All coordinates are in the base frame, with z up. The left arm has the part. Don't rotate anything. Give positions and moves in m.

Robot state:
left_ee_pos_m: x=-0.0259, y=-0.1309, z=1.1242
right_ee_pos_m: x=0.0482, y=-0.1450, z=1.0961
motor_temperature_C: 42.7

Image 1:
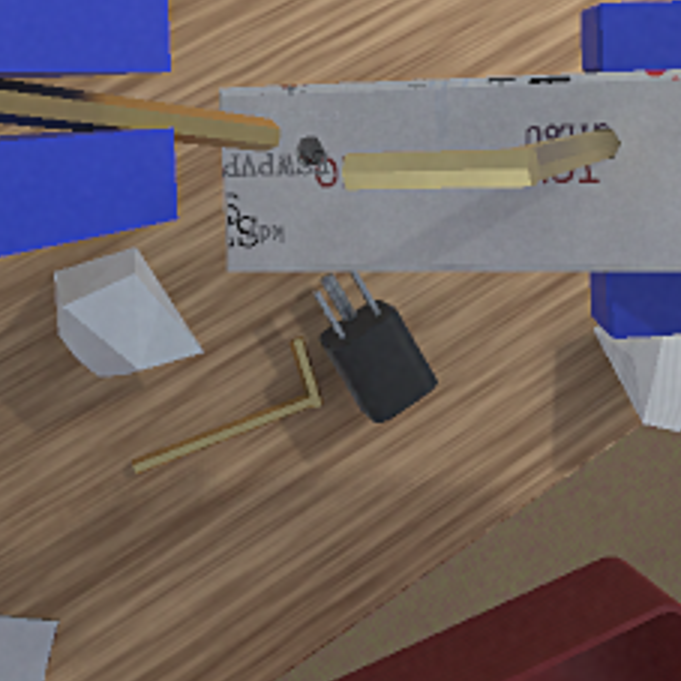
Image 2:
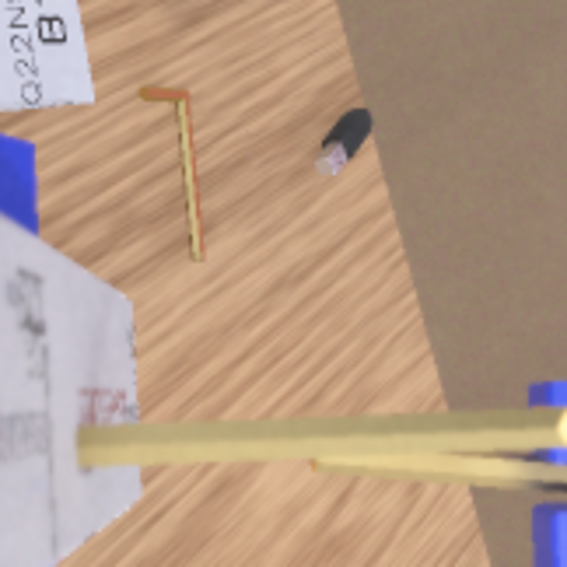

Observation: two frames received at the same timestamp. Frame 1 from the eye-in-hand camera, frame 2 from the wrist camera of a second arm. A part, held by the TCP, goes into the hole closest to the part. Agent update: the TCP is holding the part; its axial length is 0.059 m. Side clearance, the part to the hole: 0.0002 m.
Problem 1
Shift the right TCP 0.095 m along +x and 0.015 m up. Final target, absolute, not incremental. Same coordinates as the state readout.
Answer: x=0.1432, y=-0.1450, z=1.1111
